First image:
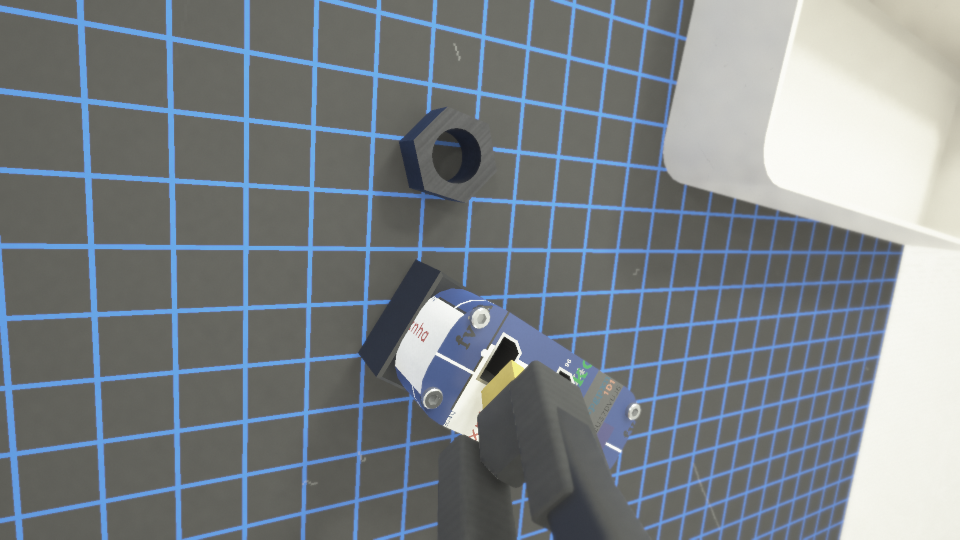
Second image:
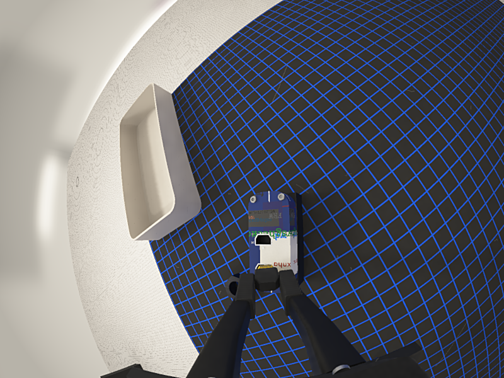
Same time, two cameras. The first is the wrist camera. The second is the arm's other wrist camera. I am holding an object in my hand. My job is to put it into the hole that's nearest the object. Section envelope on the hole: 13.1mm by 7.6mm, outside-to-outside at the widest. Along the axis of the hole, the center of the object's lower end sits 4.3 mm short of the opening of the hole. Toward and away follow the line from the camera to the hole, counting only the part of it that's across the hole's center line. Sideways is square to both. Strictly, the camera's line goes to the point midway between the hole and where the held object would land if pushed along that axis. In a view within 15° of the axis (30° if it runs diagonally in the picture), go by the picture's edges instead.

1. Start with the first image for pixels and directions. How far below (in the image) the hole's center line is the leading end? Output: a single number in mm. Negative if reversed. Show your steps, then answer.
Leading end at (506, 381), hole at (501, 362)
Gap along the axis ≈ 4.3 mm
Pushed straight in, it lands at (498, 375)
Its miss has a component of 12.3 px toward the bottom of the picture
Scale that way ≈ 3.66 px/mm
Offset = 12.3 / 3.66 = 3.4 mm
Final answer: 3.4

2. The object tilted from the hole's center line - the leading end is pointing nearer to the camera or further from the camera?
Further
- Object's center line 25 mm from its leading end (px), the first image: (518, 453)
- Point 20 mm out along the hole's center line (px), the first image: (543, 391)
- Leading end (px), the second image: (265, 269)
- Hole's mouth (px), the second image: (263, 269)
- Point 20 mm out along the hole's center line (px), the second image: (252, 274)
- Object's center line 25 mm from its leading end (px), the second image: (267, 283)
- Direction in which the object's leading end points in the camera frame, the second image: [0.03, -0.02, 1.00]
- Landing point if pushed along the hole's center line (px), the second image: (267, 267)

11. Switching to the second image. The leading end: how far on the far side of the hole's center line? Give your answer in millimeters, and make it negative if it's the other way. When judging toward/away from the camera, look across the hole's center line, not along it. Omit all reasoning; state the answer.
-3.7
